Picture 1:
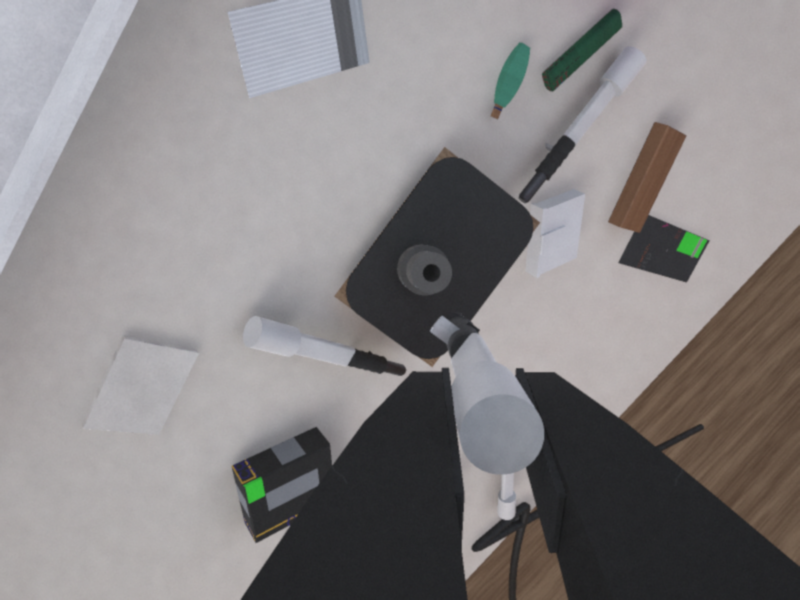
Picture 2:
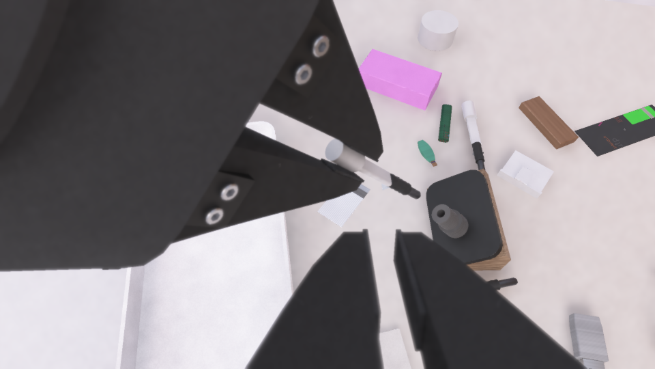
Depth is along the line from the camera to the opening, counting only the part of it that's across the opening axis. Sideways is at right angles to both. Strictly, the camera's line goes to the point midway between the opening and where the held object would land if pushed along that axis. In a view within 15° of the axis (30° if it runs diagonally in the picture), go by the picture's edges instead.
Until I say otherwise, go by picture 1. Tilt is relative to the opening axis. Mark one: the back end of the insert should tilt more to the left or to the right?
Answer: right
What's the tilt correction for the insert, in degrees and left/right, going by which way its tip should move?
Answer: 6° left
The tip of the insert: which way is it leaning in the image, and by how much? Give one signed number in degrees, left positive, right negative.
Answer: -6°
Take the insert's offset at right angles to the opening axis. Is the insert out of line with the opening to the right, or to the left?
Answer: left
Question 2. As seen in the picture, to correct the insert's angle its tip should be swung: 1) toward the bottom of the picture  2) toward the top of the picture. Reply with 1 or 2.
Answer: 1
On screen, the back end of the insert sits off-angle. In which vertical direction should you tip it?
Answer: Up
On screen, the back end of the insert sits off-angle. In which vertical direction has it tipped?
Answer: Down
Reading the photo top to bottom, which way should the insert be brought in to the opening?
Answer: Toward the top
